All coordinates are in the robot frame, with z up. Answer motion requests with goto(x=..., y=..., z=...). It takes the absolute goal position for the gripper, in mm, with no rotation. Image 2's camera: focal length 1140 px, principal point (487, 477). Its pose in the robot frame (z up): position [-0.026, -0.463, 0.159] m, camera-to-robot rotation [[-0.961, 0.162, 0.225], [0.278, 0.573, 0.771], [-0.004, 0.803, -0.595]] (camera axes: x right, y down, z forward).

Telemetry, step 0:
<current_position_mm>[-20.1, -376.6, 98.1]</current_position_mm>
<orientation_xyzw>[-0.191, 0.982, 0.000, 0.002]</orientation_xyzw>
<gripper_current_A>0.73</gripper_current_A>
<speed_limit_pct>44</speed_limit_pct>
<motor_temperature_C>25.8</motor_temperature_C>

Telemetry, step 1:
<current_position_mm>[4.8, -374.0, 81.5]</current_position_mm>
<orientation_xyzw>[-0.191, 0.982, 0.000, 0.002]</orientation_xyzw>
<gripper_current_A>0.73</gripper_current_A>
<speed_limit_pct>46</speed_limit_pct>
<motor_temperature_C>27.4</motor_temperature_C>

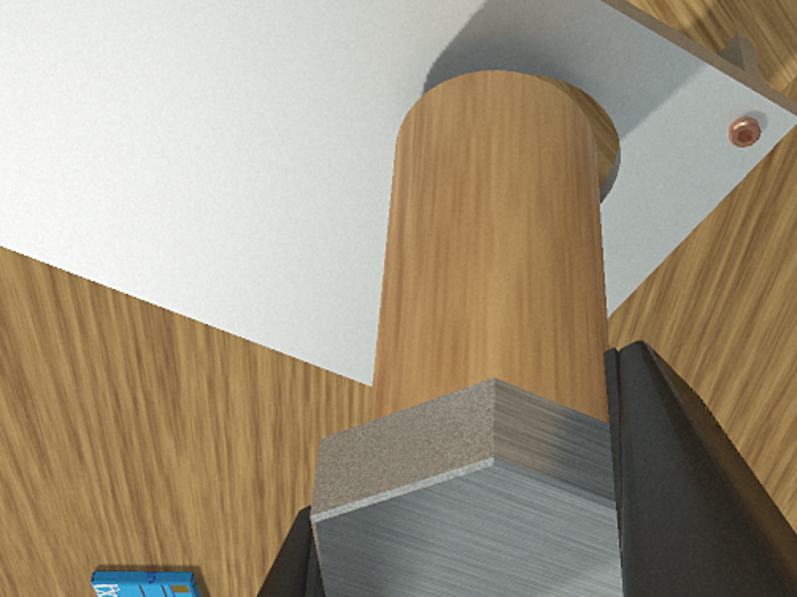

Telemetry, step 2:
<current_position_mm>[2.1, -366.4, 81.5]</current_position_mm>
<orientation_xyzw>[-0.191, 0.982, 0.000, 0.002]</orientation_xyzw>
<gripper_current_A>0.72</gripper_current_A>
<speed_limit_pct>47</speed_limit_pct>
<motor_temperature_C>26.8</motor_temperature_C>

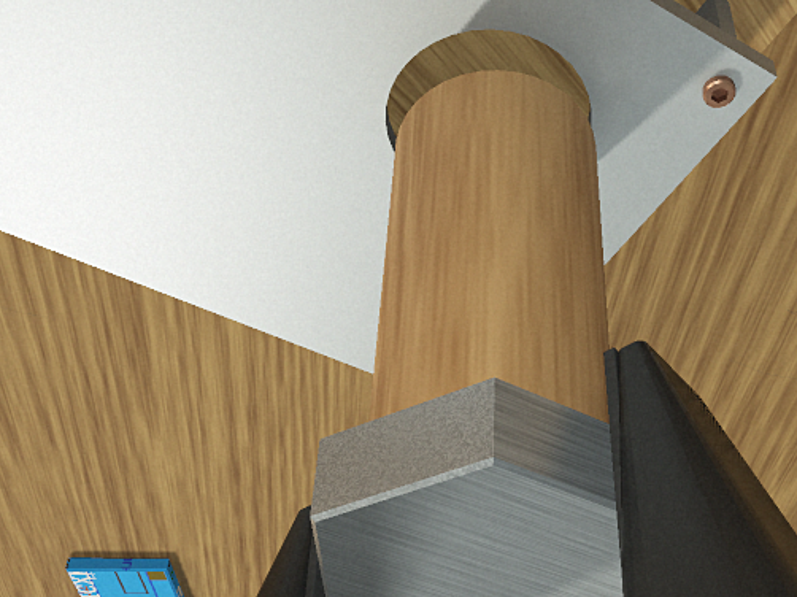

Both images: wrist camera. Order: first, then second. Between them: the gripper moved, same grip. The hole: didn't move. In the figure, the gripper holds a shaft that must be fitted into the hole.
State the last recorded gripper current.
0.72 A
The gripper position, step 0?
[-20.1, -376.6, 98.1]
